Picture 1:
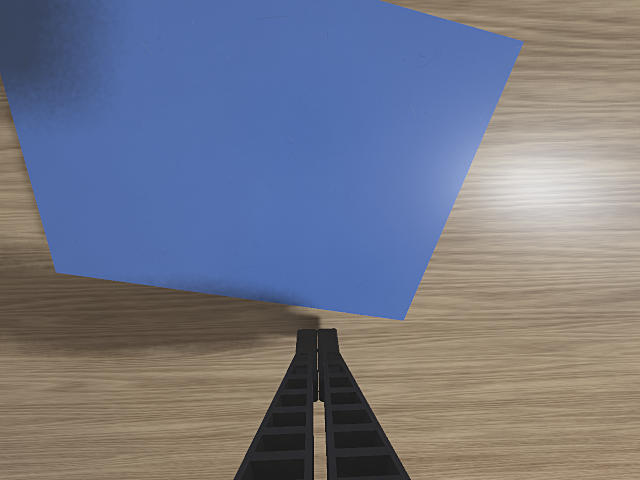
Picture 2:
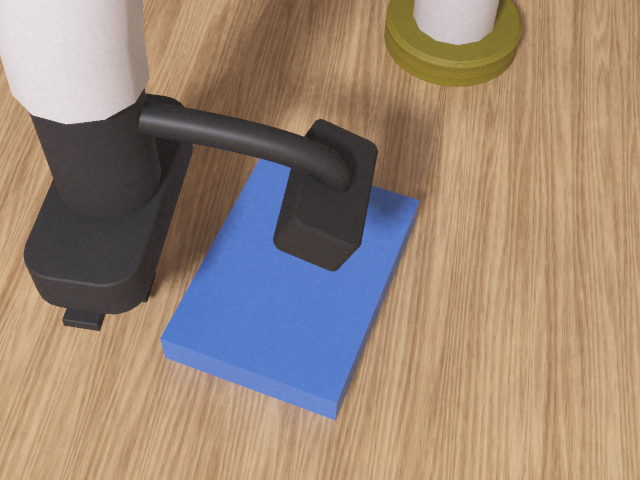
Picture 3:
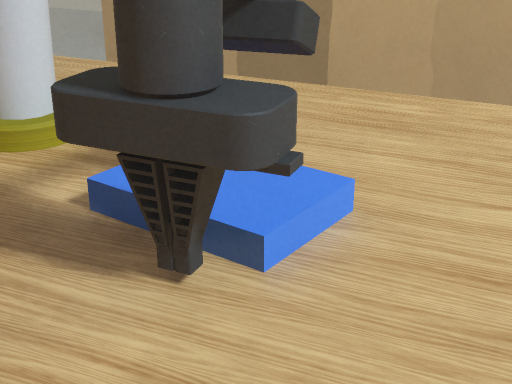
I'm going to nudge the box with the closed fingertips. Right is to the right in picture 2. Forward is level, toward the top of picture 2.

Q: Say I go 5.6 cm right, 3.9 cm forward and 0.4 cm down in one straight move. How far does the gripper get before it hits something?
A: About 3.6 cm
